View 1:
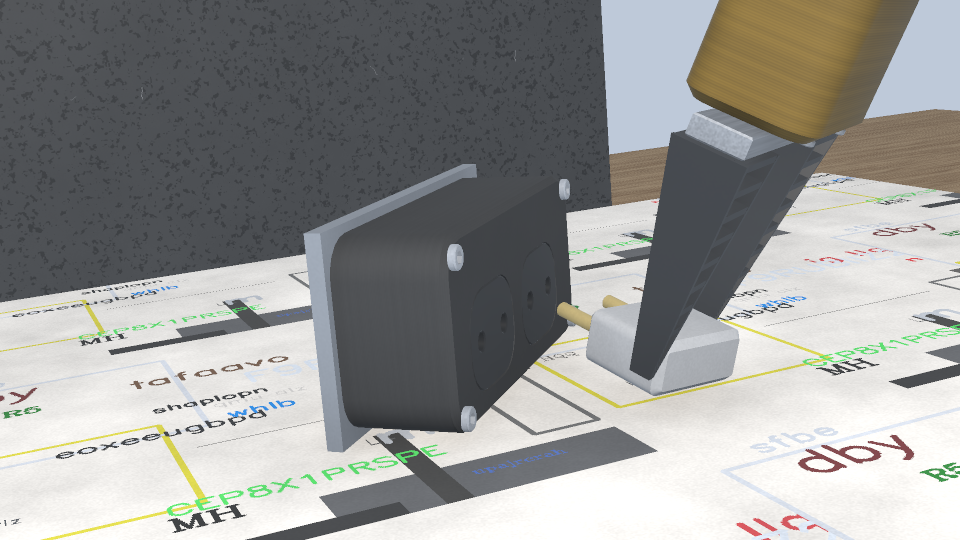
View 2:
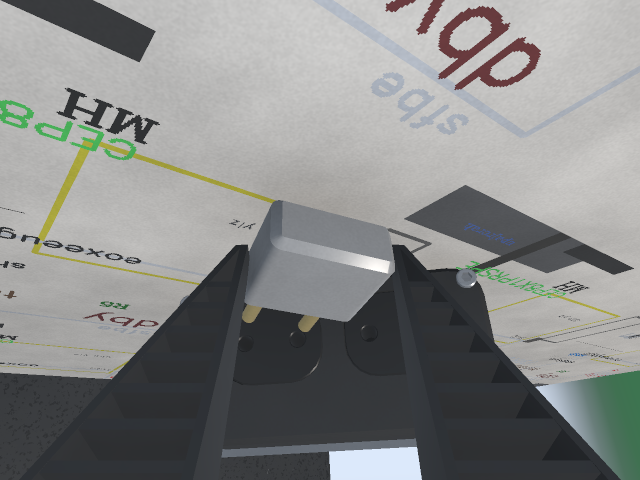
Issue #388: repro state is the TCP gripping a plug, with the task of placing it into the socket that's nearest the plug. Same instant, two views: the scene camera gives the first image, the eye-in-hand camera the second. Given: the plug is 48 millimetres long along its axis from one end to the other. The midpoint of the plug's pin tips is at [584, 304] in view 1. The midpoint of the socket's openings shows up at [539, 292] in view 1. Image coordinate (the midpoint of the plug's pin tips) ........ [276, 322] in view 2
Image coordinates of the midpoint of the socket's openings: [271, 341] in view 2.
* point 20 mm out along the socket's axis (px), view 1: [601, 293]
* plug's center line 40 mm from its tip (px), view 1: [679, 353]
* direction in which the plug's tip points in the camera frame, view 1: [-0.62, -0.32, 0.72]
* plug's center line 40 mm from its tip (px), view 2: [325, 250]
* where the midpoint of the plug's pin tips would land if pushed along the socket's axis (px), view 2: [286, 334]
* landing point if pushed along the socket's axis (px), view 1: [534, 303]

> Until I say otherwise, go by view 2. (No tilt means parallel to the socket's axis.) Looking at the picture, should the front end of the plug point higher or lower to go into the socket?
higher

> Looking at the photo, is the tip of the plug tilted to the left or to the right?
To the left.

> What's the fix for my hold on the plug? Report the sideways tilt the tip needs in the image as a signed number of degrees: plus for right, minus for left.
31°

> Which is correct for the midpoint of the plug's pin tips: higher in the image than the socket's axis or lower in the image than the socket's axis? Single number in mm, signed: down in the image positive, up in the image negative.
-2.3

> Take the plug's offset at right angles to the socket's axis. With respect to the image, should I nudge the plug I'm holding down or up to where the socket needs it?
down
